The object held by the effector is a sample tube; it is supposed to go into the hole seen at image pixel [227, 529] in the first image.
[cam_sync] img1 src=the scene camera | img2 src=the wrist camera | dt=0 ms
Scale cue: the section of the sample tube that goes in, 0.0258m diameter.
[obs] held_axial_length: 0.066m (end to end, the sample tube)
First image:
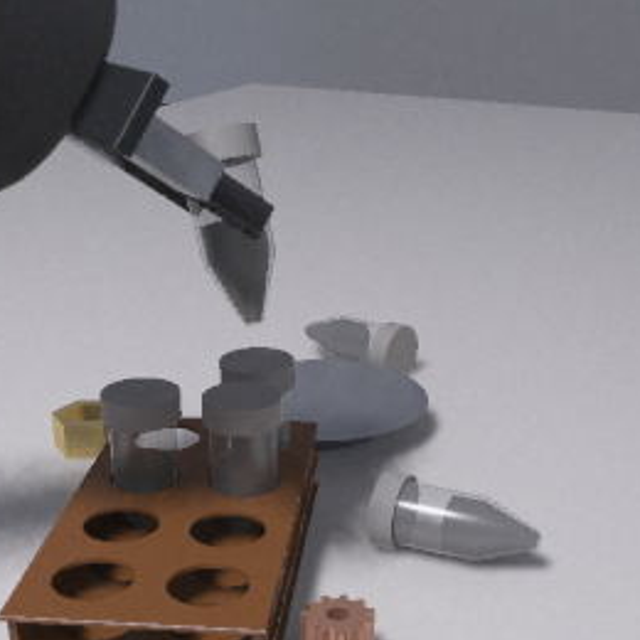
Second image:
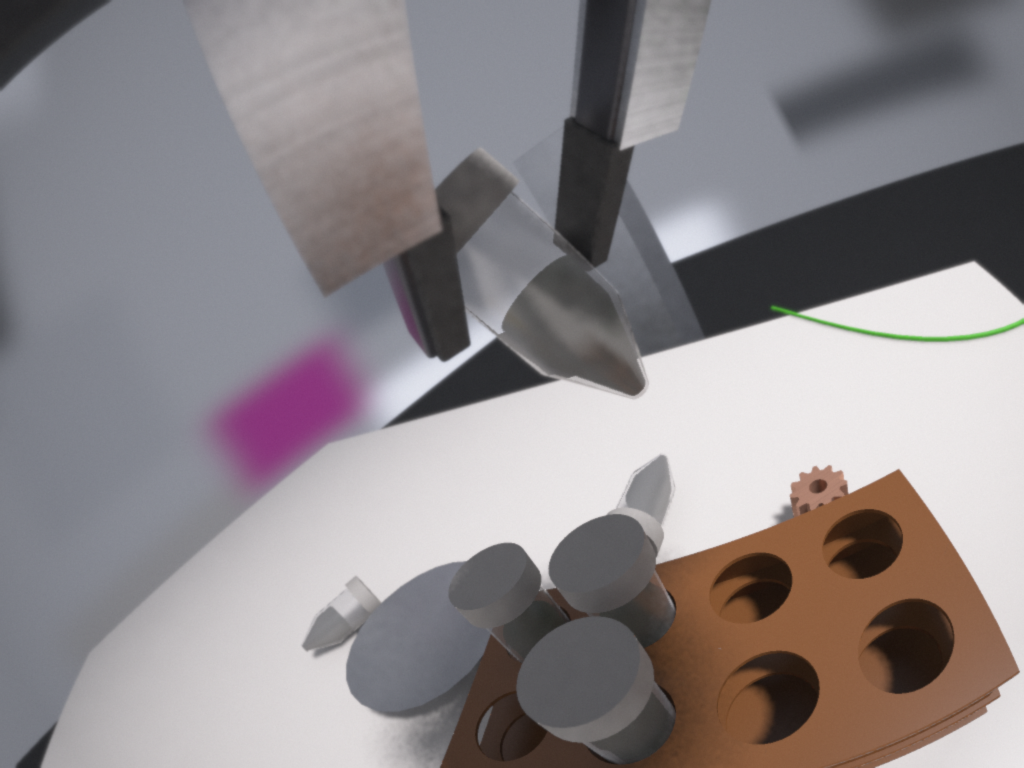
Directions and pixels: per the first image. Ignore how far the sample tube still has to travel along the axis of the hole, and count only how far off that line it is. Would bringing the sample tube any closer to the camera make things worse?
No

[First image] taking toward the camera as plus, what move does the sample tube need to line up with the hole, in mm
+8 mm

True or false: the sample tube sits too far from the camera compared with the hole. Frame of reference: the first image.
True

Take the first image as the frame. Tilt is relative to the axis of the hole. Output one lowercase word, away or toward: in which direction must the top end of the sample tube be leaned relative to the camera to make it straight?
toward

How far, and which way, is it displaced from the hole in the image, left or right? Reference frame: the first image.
12 mm right

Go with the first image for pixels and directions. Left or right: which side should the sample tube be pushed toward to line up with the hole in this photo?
left

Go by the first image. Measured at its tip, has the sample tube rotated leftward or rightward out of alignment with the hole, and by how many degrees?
Rightward, 11°

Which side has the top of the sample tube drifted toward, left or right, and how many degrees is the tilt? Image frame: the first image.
Left, 11°
